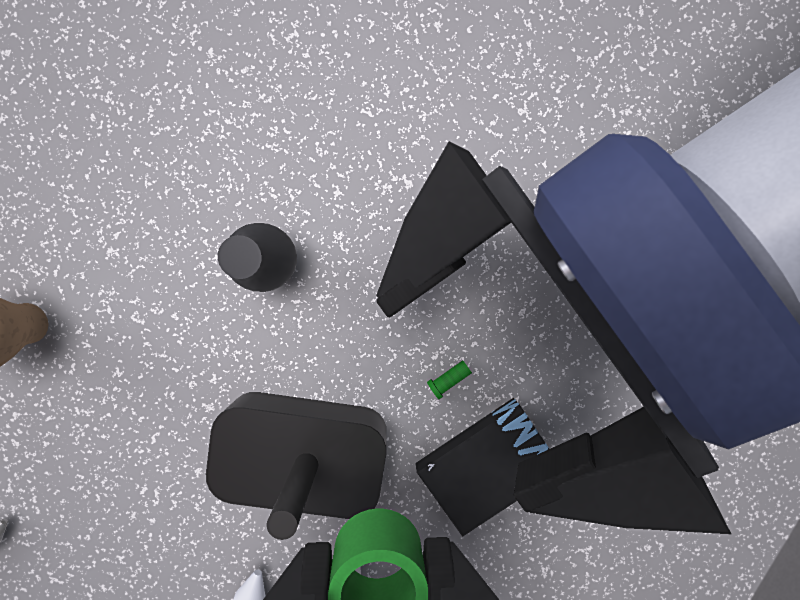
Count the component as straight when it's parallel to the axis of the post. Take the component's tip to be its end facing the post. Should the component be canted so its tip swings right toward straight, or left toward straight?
Right
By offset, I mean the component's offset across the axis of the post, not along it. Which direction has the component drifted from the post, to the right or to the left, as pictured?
It has drifted to the right.
